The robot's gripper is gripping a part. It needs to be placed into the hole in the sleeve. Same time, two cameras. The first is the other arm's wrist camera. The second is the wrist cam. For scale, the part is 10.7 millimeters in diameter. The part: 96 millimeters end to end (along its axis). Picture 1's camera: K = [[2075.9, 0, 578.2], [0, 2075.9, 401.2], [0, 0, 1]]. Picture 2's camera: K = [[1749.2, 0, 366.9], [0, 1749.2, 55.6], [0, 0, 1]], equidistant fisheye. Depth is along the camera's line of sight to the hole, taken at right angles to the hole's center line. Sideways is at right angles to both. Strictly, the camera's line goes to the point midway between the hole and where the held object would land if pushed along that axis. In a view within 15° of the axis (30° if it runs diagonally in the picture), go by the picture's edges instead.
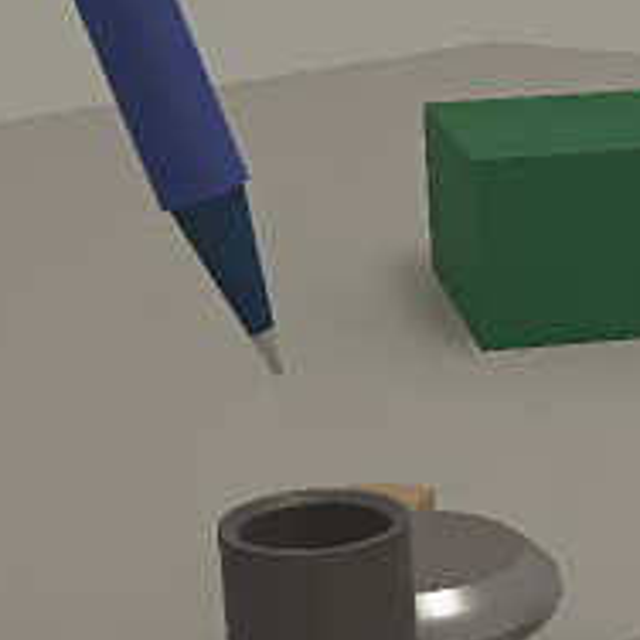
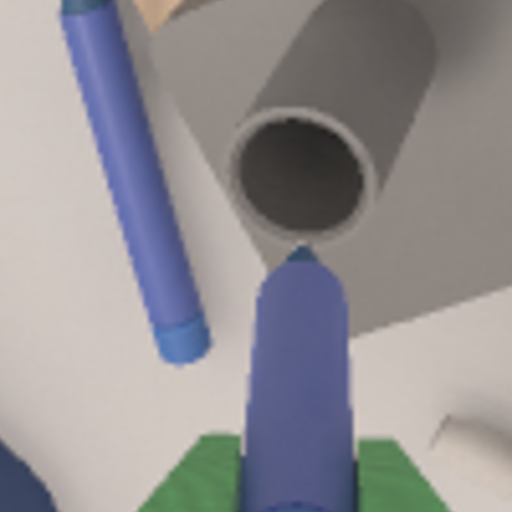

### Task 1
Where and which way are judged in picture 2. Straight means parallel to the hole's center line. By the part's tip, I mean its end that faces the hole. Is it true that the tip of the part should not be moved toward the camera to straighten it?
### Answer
No
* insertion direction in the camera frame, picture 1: [0.03, 0.96, 0.29]
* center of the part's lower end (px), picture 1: [279, 375]
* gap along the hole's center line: 16.8 mm
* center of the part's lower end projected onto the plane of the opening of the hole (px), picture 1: [290, 510]

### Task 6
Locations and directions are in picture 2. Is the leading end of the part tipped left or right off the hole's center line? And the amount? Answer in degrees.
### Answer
7.3° left
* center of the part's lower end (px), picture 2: [303, 243]
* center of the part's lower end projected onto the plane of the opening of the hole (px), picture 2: [332, 185]
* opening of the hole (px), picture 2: [298, 180]
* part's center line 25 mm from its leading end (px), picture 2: [301, 309]

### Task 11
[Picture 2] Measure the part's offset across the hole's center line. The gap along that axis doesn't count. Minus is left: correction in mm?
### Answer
-4.6 mm

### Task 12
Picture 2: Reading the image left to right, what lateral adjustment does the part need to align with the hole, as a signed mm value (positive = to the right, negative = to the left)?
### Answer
-4.6 mm
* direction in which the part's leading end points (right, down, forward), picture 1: [0.34, 0.91, 0.25]
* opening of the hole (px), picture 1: [314, 519]

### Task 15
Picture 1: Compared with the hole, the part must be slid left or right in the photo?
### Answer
Right
